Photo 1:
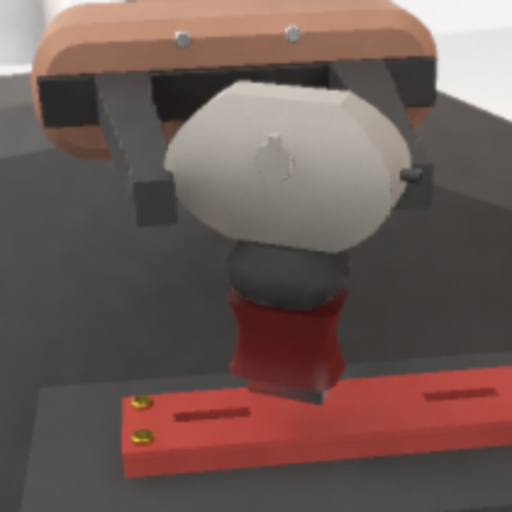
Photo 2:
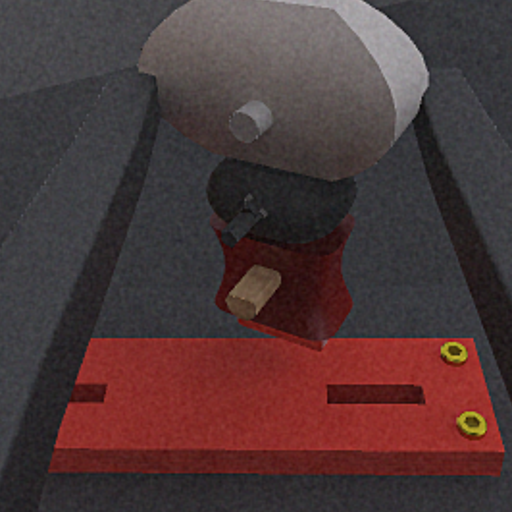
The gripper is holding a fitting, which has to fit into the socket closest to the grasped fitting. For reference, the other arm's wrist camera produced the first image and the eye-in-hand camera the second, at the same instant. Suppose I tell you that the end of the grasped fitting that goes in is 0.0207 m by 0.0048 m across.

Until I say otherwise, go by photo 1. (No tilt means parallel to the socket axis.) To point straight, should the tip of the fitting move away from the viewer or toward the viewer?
toward
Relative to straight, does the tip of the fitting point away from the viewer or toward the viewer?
away
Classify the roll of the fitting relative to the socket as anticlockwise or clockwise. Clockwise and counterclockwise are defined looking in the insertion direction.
clockwise
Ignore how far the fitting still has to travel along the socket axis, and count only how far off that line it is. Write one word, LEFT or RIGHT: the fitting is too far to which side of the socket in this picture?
RIGHT
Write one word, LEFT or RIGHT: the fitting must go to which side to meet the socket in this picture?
LEFT
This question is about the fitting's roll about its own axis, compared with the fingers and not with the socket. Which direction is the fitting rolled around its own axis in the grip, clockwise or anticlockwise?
clockwise
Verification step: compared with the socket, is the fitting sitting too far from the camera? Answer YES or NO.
NO
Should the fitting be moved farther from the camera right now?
Yes
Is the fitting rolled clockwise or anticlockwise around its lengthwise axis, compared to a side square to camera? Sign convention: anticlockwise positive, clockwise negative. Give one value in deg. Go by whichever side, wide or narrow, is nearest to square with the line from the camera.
-19
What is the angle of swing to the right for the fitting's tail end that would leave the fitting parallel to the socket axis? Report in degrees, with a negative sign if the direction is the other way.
-1
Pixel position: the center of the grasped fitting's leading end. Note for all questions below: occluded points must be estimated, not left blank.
(287, 394)
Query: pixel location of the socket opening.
(212, 414)
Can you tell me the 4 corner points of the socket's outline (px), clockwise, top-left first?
(173, 413), (249, 407), (251, 416), (174, 422)
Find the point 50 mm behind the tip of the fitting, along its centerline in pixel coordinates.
(287, 213)
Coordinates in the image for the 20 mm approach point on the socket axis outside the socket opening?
(207, 348)
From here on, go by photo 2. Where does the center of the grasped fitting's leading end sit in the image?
(283, 331)
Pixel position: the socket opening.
(375, 394)
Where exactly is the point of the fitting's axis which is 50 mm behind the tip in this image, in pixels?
(280, 129)
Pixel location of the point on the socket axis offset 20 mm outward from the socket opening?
(380, 327)
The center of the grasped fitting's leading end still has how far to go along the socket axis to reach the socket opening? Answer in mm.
9.4 mm
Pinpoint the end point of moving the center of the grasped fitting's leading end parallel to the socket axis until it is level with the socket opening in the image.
(284, 361)
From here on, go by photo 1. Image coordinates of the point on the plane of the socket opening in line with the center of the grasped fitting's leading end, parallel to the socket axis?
(288, 425)
